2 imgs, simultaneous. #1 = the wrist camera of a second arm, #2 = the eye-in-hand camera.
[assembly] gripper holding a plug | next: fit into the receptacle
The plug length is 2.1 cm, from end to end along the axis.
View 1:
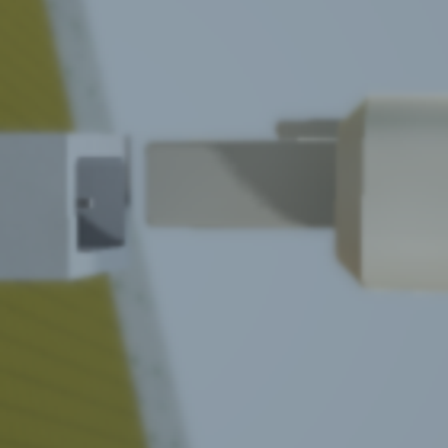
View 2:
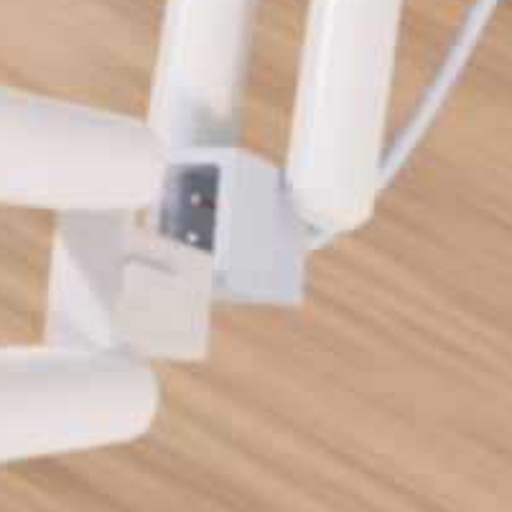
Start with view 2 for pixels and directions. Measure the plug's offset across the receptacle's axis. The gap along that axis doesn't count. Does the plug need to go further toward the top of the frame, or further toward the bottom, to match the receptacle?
Further toward the top
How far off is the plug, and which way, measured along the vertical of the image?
9.5 mm toward the bottom
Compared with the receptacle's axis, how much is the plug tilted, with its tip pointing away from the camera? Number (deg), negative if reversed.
-0.6
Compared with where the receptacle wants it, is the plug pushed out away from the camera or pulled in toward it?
Pulled in
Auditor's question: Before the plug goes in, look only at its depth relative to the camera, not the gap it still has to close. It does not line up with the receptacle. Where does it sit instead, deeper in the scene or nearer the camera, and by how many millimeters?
Nearer the camera, 3.3 mm
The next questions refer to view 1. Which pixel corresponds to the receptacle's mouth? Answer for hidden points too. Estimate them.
[101, 203]
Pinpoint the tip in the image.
[167, 182]
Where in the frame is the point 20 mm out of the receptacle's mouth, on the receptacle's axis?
[371, 202]
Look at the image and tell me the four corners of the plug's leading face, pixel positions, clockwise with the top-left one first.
[143, 140], [188, 140], [189, 221], [144, 228]
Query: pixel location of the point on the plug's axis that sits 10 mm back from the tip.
[290, 181]
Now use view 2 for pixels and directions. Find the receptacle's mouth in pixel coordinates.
[187, 215]
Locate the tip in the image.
[182, 306]
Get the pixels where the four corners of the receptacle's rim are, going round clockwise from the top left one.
[163, 162], [221, 163], [212, 270], [155, 268]
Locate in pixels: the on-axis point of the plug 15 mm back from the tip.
[113, 286]
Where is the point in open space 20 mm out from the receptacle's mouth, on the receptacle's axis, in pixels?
[94, 184]
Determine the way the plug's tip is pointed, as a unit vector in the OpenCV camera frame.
[0.41, 0.14, 0.90]
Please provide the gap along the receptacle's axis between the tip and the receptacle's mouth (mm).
2.3 mm
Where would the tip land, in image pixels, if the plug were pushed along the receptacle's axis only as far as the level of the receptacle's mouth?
[191, 308]
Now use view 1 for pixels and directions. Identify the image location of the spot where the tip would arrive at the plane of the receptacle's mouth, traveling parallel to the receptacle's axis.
[140, 182]
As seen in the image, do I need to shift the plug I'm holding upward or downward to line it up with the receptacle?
downward
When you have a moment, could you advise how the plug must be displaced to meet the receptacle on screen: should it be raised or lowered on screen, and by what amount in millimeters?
Lowered, 1.6 mm
